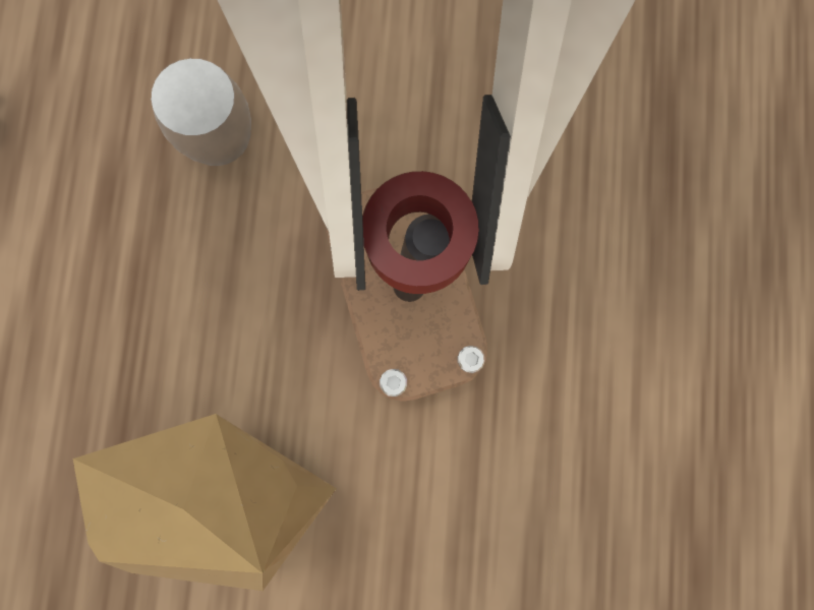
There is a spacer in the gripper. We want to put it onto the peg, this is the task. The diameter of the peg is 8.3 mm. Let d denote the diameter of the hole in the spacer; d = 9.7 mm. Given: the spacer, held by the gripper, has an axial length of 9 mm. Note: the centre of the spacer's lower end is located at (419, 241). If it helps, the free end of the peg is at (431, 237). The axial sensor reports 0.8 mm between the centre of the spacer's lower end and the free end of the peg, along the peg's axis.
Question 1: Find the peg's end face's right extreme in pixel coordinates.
(449, 237)
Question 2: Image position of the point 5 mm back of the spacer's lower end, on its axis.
(419, 234)
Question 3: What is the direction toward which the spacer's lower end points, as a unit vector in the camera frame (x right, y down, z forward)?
[0.01, 0.12, 0.99]
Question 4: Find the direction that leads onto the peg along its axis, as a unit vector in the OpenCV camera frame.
[-0.07, 0.12, 0.99]
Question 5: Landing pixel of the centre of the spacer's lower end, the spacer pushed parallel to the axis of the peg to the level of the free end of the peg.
(418, 242)
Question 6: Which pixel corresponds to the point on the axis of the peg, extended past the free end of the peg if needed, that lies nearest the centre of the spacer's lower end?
(431, 236)
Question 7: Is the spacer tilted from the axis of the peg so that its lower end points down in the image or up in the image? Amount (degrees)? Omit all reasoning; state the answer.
0°
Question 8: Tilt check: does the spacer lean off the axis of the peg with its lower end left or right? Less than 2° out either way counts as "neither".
right
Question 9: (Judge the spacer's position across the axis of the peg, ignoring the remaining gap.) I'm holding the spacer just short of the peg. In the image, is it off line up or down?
down
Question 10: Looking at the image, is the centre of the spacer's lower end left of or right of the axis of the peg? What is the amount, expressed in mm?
left, 2.1 mm
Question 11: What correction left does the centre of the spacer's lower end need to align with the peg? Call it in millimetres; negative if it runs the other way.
-2.1
